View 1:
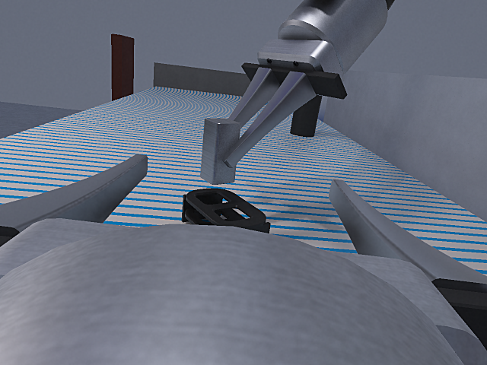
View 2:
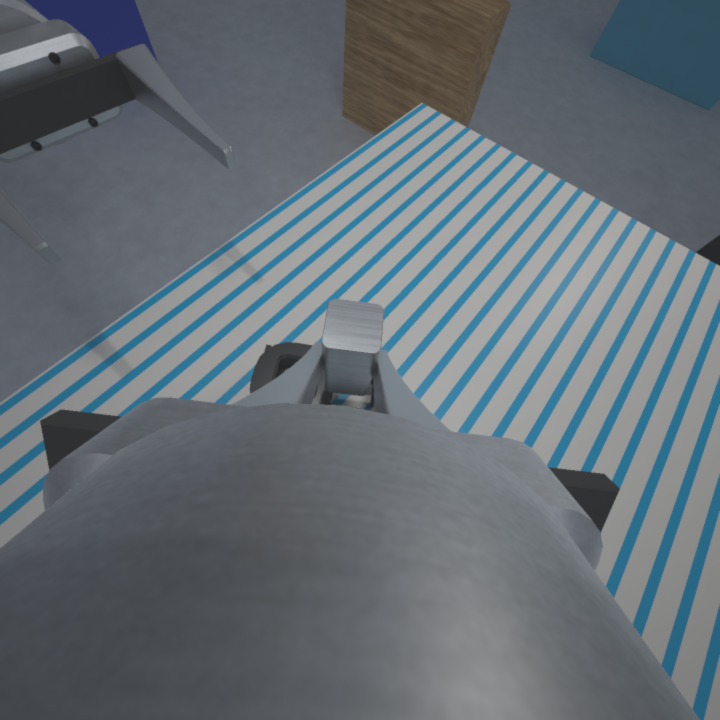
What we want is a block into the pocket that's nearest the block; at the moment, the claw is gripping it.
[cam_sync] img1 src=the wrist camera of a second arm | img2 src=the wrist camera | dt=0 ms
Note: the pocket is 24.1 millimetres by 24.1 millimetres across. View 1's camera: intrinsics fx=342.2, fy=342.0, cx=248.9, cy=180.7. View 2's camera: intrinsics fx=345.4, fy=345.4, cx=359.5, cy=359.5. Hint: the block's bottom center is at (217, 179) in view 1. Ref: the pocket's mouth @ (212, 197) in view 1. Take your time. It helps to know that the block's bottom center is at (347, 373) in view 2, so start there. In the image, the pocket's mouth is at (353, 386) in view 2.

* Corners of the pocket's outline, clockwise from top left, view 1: (194, 194), (217, 191), (231, 201), (206, 204)
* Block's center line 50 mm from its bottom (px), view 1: (222, 121)
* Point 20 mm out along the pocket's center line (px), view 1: (214, 176)
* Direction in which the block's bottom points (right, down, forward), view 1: [-0.12, 0.94, 0.32]
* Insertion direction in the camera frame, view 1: [-0.12, 0.94, 0.32]
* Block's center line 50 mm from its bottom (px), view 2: (353, 325)
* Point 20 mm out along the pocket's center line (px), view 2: (355, 372)
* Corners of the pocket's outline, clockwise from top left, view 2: (336, 364), (376, 370), (371, 409), (329, 402)
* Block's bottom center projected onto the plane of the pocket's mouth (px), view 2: (346, 385)
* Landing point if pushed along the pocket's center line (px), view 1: (215, 199)

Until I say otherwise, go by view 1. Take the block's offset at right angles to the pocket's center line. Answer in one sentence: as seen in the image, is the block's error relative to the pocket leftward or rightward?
Its error is rightward.

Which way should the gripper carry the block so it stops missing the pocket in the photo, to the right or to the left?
It should carry it to the left.

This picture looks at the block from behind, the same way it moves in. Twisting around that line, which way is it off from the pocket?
Counterclockwise.

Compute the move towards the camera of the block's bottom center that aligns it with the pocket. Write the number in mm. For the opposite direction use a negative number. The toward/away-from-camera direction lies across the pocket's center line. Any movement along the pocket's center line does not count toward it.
-3.3

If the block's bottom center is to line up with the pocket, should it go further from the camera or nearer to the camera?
Further

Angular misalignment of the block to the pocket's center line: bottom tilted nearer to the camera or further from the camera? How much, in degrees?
0 deg

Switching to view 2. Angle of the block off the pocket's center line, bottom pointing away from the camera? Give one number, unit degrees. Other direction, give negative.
0
